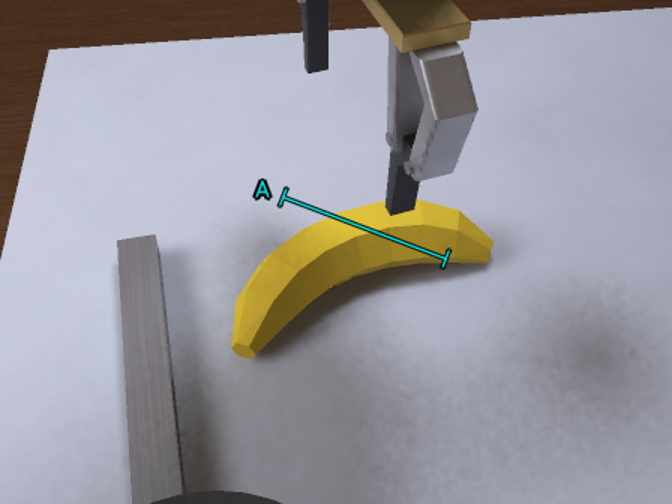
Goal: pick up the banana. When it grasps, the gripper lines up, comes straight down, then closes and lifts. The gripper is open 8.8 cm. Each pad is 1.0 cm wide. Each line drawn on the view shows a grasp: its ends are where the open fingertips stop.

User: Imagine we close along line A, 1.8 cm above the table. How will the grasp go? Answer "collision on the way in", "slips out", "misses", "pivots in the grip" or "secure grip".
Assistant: slips out
